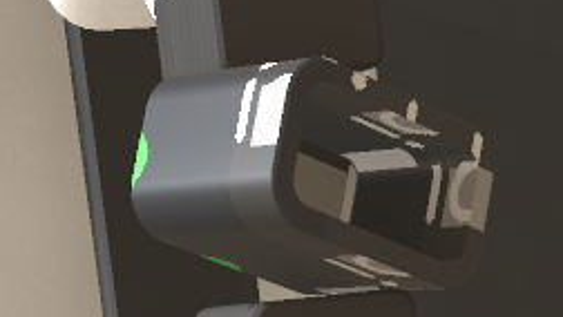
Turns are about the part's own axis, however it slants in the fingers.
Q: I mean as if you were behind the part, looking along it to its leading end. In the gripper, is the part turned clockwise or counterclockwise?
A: Counterclockwise
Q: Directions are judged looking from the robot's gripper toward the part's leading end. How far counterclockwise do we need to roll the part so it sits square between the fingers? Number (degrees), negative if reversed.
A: -20.8
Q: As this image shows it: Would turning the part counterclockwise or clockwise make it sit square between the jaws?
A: Counterclockwise
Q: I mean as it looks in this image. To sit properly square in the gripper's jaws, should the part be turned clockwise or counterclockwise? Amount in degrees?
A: Counterclockwise, 20.8°
